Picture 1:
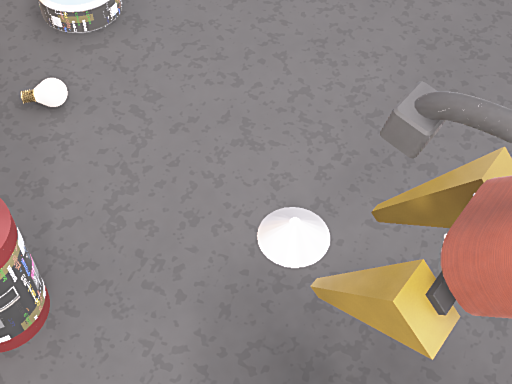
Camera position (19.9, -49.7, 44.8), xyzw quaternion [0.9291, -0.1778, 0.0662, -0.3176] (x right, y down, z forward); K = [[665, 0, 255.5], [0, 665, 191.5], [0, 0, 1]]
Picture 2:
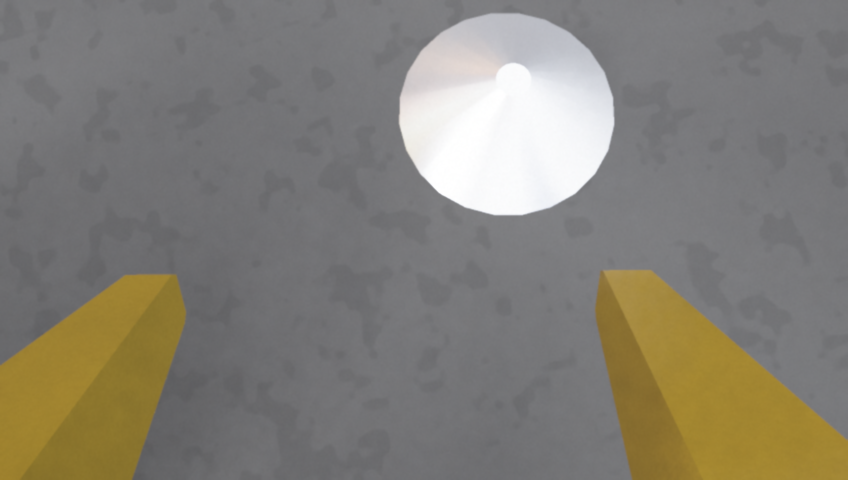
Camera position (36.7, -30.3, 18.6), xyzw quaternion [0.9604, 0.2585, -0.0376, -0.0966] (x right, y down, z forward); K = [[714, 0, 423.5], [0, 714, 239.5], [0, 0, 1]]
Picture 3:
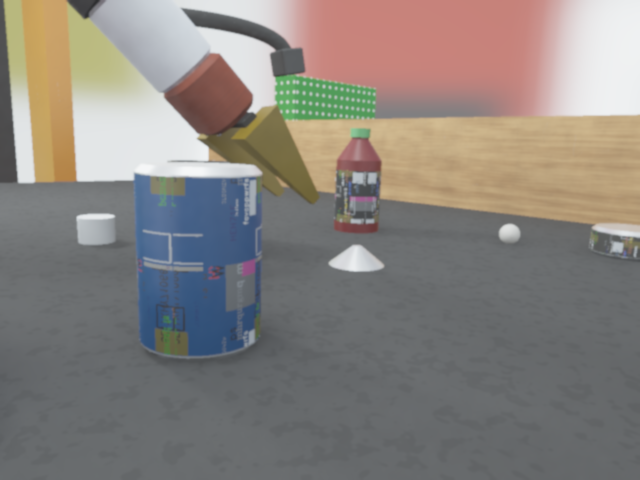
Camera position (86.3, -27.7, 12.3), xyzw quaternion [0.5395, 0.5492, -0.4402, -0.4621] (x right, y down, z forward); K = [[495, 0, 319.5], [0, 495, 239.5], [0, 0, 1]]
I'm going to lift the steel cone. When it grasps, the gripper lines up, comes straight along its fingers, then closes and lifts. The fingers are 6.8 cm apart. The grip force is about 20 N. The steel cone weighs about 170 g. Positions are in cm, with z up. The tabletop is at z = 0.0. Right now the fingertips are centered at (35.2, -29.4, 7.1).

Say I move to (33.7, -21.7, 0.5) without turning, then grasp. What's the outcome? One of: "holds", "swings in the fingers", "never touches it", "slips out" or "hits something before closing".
slips out

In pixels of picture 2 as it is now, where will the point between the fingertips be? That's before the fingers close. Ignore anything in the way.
(504, 56)

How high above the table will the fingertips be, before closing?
0.5 cm
